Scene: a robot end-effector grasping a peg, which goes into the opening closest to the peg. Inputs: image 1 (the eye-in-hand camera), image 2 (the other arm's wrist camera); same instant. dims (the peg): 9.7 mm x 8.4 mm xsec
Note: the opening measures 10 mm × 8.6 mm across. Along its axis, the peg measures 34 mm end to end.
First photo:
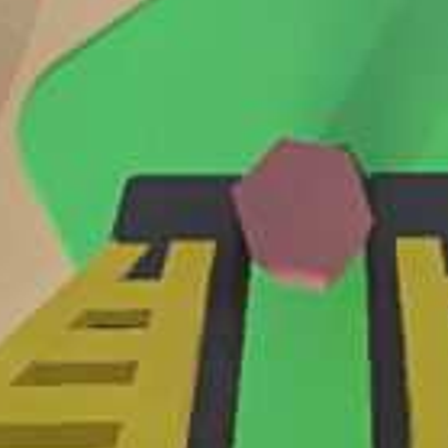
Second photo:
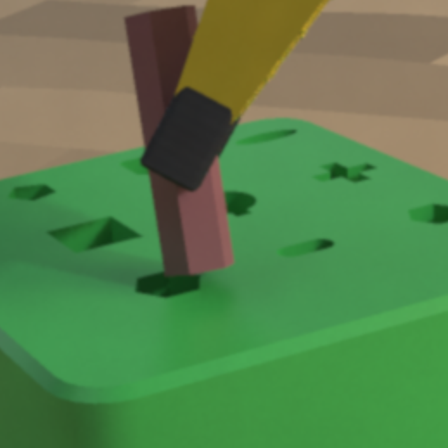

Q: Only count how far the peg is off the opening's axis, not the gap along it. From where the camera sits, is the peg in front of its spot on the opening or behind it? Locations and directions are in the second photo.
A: in front

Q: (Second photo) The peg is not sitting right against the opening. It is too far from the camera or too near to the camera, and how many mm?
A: Too near to the camera, by 0.9 mm.

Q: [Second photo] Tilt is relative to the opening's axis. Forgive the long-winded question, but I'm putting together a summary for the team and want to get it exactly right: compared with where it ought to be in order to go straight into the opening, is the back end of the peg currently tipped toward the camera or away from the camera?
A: Away

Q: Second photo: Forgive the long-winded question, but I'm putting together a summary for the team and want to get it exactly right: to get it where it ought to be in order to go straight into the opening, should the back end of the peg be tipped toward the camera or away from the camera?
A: Toward

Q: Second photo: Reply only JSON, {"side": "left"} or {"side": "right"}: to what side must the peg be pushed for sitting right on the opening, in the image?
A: {"side": "left"}

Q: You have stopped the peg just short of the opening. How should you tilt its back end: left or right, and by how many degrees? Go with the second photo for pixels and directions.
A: Right, 5°

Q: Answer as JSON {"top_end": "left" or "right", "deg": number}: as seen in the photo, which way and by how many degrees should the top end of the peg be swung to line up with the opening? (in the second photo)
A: {"top_end": "right", "deg": 5}

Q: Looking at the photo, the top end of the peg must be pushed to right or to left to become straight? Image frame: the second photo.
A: right
